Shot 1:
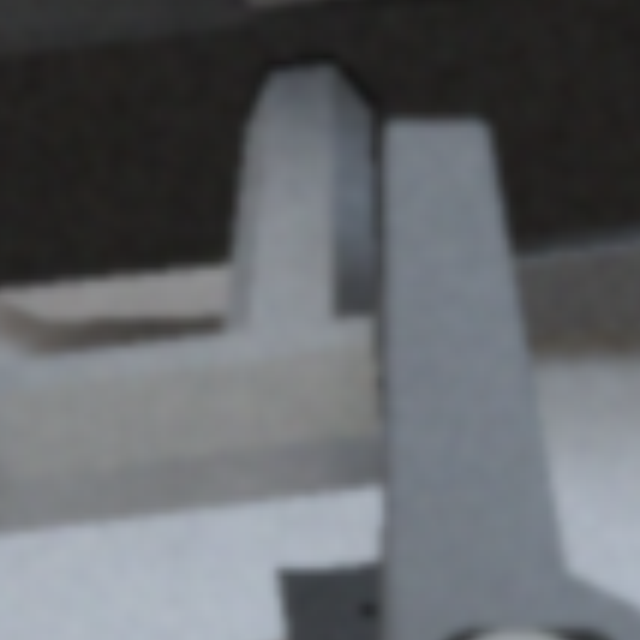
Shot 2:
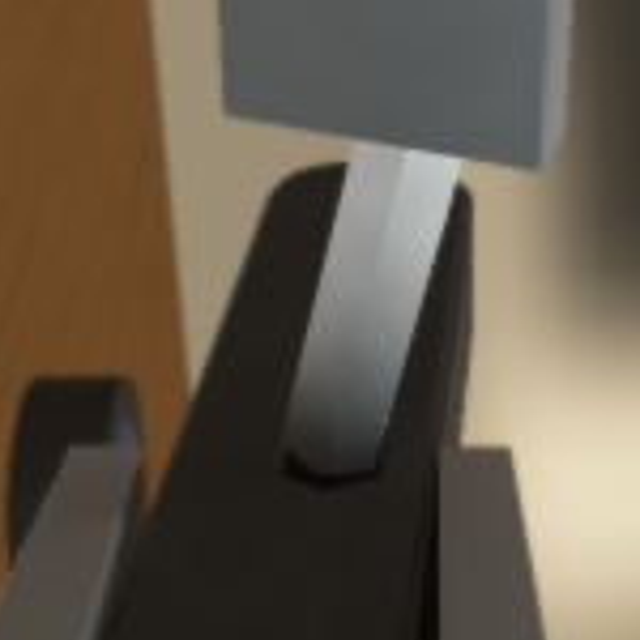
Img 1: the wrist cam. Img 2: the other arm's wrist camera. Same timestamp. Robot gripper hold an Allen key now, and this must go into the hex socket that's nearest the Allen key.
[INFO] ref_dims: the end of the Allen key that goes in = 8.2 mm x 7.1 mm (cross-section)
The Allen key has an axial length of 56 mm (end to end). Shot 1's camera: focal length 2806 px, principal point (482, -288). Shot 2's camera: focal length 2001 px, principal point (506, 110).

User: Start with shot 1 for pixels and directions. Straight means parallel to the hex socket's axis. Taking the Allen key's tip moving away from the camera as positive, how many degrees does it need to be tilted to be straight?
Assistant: -17.8°

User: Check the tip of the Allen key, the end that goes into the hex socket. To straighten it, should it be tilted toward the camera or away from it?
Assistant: Toward the camera

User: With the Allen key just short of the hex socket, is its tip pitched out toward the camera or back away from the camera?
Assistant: Back away from the camera

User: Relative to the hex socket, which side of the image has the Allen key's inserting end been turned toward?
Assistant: Left

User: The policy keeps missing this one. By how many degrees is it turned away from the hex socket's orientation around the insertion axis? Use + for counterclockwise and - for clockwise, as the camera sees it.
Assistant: -4.5°
